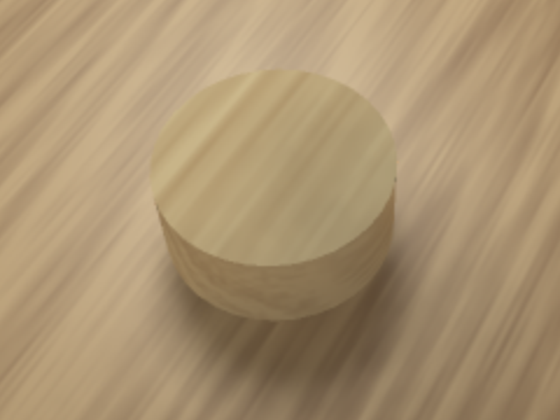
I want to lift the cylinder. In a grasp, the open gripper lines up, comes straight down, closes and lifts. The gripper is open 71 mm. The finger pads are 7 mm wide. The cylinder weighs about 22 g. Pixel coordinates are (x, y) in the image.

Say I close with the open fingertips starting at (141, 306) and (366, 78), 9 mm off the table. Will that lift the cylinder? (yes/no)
yes
